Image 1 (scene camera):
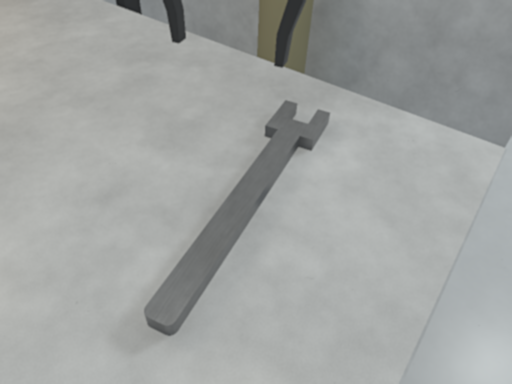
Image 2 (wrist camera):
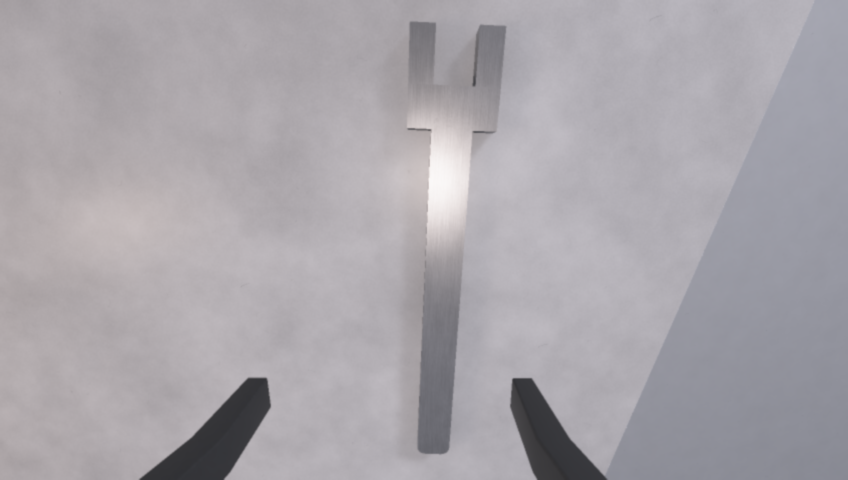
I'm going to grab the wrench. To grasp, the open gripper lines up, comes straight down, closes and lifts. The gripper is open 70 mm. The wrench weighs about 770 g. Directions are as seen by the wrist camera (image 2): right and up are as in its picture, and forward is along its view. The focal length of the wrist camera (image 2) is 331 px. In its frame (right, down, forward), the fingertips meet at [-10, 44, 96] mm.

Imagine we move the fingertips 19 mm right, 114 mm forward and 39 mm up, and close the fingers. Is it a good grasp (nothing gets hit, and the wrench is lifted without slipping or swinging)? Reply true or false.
true

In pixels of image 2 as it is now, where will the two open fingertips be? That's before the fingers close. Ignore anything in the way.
[382, 248] and [493, 248]

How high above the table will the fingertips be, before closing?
7 mm

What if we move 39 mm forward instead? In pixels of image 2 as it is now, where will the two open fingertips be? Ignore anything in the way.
[314, 348] and [485, 348]

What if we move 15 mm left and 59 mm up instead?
[216, 188] and [457, 188]
